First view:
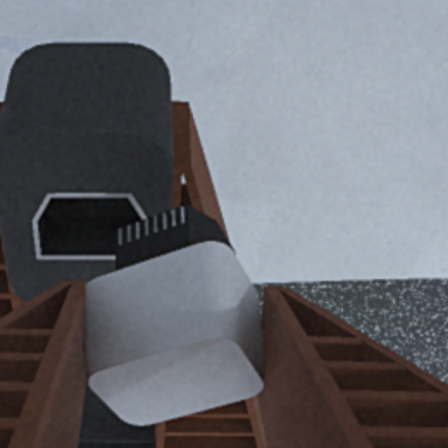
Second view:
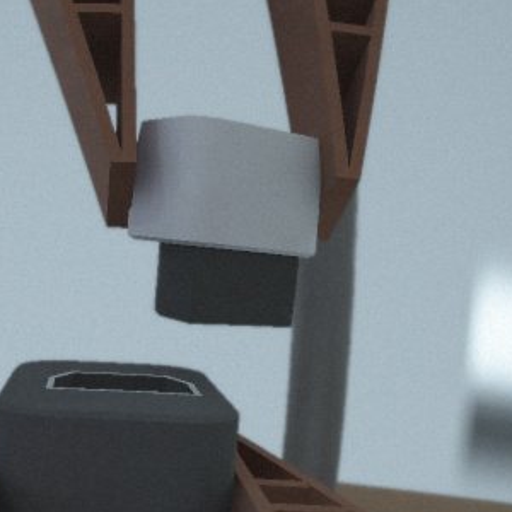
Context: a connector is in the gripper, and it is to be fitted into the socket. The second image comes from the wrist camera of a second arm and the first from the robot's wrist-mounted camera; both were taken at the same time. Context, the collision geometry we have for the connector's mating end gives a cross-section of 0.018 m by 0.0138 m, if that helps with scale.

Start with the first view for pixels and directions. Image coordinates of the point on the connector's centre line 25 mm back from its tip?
(175, 367)
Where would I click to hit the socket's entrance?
(90, 227)
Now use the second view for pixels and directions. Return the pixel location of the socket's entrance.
(121, 382)
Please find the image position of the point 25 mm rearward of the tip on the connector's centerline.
(229, 149)
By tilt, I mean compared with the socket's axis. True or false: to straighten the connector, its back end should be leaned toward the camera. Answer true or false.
false
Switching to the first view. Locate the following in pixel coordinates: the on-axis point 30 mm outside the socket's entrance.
(82, 364)
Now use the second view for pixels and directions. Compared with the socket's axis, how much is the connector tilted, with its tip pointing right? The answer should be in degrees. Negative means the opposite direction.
-2
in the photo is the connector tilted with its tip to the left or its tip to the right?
left
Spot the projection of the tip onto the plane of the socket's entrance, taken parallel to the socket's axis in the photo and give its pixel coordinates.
(210, 380)
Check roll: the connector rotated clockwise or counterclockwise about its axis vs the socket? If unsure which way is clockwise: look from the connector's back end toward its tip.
Counterclockwise
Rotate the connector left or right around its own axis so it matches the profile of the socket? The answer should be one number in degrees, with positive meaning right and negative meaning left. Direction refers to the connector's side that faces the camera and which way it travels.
-27
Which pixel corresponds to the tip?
(214, 318)
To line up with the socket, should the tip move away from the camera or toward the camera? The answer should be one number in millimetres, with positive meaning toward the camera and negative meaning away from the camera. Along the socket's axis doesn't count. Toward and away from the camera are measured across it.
7.2
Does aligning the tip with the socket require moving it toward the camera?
Yes
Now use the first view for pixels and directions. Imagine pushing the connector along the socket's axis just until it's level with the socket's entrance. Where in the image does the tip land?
(167, 203)
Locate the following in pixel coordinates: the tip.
(168, 241)
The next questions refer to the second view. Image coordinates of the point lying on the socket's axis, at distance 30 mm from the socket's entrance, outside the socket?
(131, 167)
